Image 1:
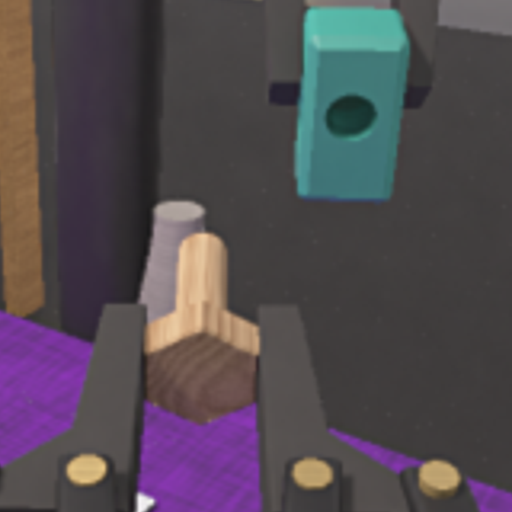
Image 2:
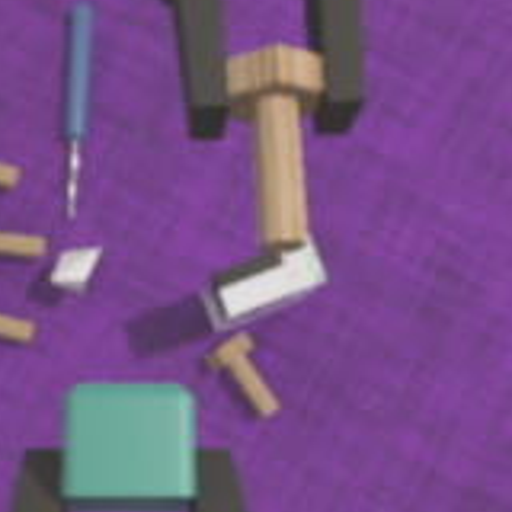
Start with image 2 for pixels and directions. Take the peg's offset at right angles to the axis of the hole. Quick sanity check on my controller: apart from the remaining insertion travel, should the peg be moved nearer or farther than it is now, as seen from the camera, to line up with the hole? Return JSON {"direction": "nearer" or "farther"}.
{"direction": "nearer"}
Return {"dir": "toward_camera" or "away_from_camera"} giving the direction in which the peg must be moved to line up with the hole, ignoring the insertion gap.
{"dir": "toward_camera"}
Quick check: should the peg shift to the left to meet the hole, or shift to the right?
It should shift to the left.
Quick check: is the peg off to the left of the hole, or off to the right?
It's off to the right.
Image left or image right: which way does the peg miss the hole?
Image right
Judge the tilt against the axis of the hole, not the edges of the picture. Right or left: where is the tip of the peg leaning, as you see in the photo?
right
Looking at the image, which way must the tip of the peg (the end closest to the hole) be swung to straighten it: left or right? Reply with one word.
left
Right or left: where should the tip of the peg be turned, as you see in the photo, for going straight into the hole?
left
